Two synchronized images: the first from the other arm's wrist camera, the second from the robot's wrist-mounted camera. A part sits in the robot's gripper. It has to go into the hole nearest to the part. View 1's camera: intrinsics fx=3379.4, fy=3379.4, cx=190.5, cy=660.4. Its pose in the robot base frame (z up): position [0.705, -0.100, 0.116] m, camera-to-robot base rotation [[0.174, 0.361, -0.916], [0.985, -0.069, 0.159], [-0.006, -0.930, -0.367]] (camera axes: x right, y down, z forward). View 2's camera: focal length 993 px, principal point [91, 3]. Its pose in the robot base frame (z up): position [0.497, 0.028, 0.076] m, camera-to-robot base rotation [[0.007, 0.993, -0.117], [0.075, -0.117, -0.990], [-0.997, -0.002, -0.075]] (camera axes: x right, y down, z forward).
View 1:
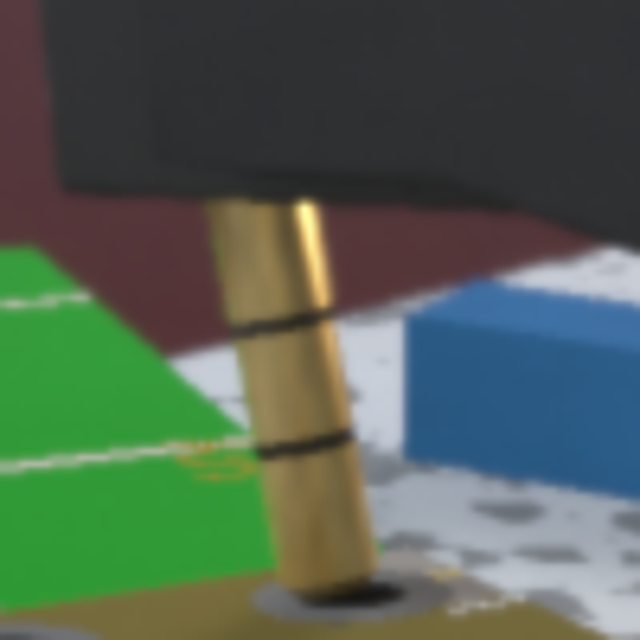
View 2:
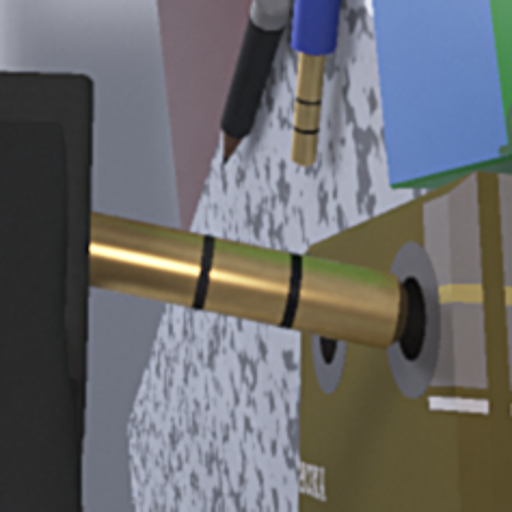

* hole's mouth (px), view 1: [352, 595]
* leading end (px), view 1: [332, 589]
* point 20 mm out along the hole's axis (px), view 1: [339, 275]
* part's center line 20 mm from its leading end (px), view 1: [273, 270]
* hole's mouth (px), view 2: [411, 318]
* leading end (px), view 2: [400, 313]
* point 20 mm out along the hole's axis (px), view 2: [175, 295]
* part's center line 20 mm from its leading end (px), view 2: [168, 264]
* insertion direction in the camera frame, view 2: [0.99, 0.11, 0.04]
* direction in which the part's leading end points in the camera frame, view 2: [0.98, 0.18, -0.10]
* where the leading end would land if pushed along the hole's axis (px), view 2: [405, 314]
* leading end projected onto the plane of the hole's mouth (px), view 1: [332, 597]

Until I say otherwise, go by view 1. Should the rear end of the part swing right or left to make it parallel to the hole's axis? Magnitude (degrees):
right, 8°

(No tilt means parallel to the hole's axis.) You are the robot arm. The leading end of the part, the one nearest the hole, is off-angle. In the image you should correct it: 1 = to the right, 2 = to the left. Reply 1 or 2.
2

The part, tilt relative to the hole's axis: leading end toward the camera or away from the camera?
toward

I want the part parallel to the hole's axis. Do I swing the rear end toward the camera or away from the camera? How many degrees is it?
toward, 4°

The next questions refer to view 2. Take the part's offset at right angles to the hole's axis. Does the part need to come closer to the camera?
Yes.

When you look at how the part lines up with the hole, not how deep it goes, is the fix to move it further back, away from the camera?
No
